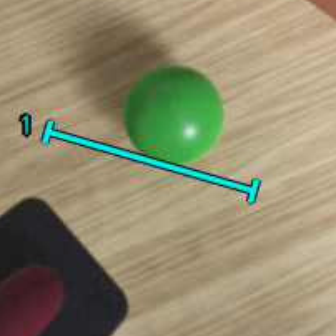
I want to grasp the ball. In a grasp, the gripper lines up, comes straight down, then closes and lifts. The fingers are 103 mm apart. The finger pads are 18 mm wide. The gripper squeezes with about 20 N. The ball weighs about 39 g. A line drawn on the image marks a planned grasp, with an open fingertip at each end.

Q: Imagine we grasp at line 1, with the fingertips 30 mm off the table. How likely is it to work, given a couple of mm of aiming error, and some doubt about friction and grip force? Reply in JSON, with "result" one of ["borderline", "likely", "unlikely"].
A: {"result": "unlikely"}
